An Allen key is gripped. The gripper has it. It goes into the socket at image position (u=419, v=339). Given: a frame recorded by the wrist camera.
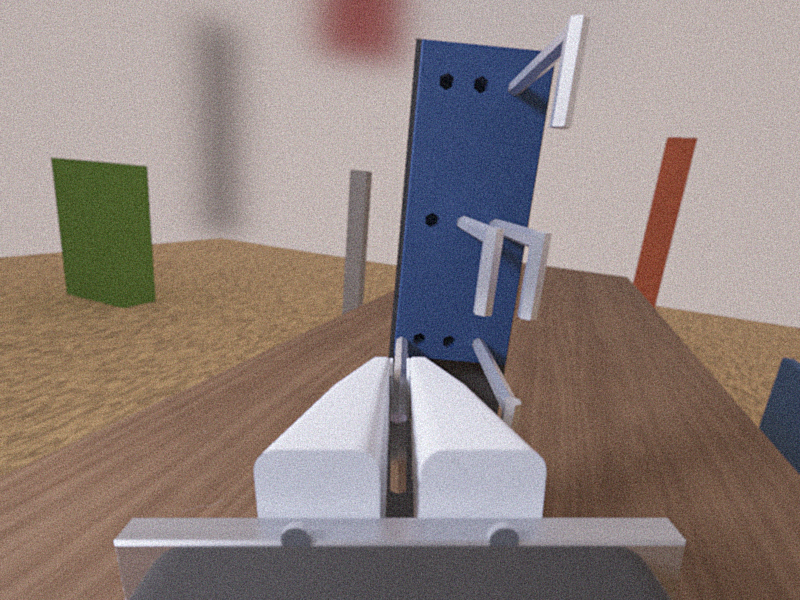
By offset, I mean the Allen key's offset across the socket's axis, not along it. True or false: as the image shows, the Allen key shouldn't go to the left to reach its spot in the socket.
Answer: True

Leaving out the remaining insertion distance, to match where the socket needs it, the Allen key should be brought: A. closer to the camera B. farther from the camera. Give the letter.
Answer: A

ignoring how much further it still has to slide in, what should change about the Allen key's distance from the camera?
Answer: make it closer

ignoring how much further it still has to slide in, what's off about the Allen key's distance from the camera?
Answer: it's too far

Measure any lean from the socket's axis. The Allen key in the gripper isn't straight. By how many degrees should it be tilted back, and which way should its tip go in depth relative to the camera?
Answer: 3°, tip away from the camera

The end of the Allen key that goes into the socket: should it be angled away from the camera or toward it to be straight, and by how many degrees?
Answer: Away from the camera, 3°

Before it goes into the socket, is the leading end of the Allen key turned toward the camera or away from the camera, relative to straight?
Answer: toward
